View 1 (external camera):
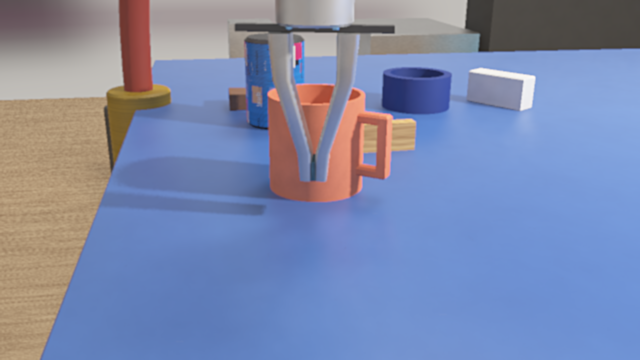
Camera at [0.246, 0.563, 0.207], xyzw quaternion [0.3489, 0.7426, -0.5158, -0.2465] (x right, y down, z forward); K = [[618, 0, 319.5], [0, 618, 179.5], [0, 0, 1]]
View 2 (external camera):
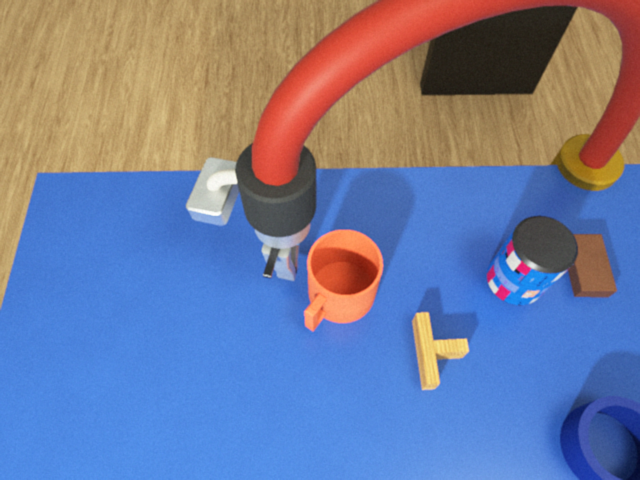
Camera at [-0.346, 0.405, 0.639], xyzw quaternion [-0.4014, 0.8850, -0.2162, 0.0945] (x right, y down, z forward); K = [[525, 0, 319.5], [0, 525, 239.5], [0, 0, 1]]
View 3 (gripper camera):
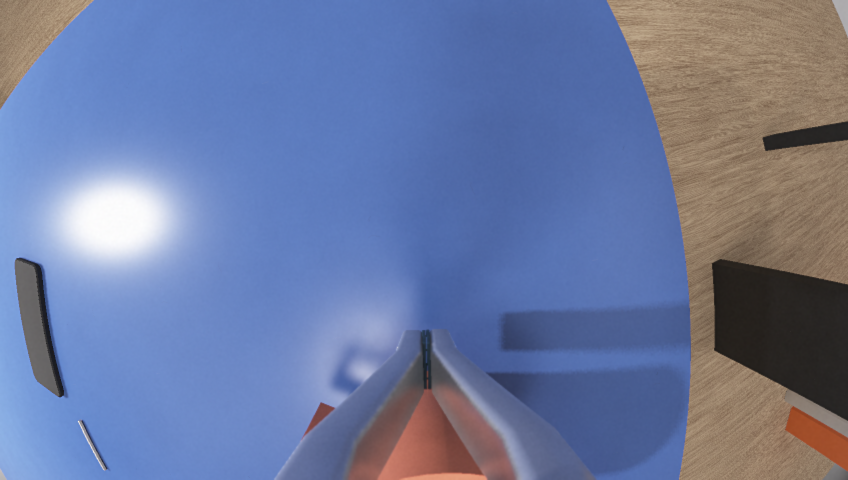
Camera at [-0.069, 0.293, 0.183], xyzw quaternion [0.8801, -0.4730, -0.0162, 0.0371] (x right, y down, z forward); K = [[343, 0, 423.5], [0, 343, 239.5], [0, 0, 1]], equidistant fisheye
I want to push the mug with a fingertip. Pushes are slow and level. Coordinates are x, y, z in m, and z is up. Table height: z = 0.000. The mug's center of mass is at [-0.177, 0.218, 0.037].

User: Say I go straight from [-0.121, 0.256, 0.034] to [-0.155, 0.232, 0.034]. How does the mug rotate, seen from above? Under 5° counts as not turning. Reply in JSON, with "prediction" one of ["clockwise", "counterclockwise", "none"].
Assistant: {"prediction": "none"}
